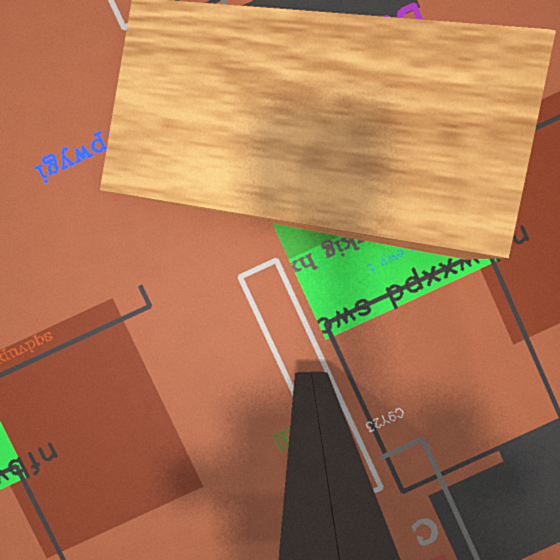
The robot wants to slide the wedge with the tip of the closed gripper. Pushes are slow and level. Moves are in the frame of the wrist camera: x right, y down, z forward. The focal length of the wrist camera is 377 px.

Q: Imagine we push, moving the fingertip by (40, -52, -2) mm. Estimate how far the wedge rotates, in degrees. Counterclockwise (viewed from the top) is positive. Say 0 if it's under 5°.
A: 17

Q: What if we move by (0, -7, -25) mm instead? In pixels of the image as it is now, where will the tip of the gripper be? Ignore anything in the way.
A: (318, 382)
